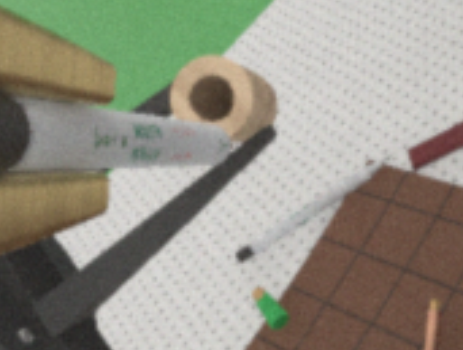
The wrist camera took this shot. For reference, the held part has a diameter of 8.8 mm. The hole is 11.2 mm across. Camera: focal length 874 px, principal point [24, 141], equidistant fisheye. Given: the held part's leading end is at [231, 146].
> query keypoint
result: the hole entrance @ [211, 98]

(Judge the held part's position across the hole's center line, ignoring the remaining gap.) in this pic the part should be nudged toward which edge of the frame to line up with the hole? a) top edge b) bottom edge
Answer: a
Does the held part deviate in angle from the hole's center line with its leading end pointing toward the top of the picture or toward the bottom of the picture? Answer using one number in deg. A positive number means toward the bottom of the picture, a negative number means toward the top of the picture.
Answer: +1
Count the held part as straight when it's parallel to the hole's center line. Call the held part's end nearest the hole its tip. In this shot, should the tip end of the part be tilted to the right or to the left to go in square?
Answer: It should be tilted to the left.
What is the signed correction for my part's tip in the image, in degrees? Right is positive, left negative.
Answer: -3°
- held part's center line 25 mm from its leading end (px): [203, 144]
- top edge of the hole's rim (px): [211, 75]
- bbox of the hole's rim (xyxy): [189, 75, 234, 121]
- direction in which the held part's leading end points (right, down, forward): [0.45, 0.02, 0.89]
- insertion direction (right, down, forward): [0.41, 0.01, 0.91]
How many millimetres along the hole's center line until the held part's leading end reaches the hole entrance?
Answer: Can't tell exactly when looking along the axis: probably 0 to 14 mm. A look from the side would help.
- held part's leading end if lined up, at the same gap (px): [209, 97]
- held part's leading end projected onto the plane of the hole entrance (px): [233, 146]
